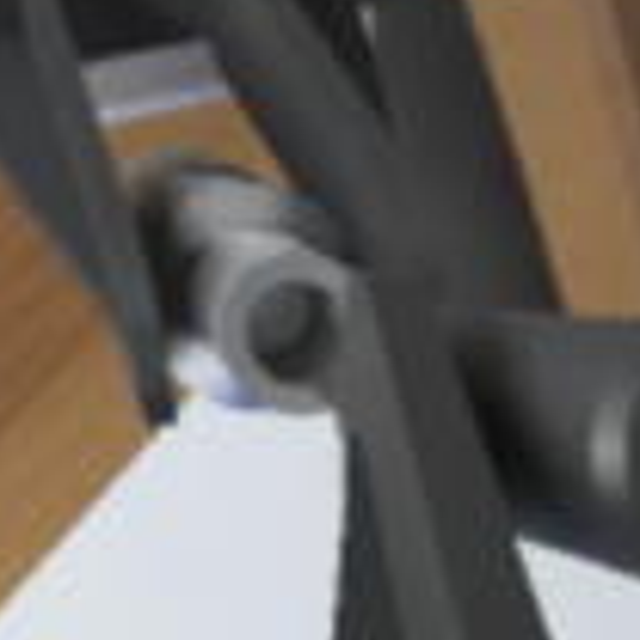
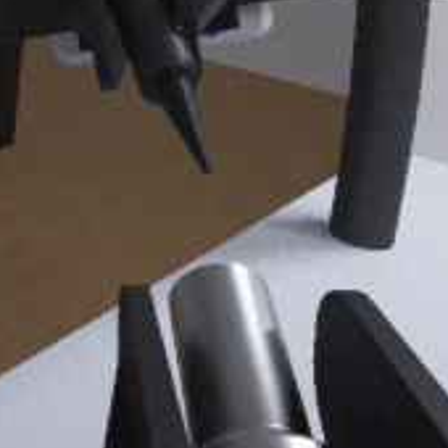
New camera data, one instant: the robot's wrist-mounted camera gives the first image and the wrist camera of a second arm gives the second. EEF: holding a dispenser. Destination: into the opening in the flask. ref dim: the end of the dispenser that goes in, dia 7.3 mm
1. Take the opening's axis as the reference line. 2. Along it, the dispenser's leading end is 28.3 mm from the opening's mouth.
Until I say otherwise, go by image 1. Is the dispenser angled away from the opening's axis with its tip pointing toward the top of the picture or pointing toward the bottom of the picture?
down
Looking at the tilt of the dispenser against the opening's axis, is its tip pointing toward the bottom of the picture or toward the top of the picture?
down
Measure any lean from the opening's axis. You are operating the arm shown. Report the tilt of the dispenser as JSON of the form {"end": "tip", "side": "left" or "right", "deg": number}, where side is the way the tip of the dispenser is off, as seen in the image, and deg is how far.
{"end": "tip", "side": "left", "deg": 7}
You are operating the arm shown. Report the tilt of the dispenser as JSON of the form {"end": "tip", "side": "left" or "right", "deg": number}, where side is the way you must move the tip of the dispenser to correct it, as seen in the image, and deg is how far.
{"end": "tip", "side": "right", "deg": 7}
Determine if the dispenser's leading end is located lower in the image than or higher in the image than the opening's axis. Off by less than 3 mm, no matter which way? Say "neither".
neither
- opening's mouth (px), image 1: (299, 334)
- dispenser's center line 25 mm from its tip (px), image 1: (426, 404)
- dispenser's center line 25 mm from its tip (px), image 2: (169, 81)
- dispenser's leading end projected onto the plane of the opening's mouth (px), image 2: (239, 298)
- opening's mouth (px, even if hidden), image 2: (219, 300)
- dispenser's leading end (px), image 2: (207, 170)
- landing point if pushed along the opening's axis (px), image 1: (267, 334)
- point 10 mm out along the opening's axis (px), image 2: (207, 250)
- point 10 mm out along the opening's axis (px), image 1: (317, 349)
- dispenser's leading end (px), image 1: (319, 384)
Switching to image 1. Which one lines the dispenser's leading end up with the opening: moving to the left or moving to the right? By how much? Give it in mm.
2.8 mm right
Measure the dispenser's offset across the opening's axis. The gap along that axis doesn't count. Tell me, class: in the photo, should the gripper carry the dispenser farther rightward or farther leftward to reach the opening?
It should carry it farther rightward.
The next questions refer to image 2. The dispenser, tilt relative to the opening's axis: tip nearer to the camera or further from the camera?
further
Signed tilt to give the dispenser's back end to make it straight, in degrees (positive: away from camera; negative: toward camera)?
+6°
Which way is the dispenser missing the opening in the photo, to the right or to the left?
It's missing it to the right.
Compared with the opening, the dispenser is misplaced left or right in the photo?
Right
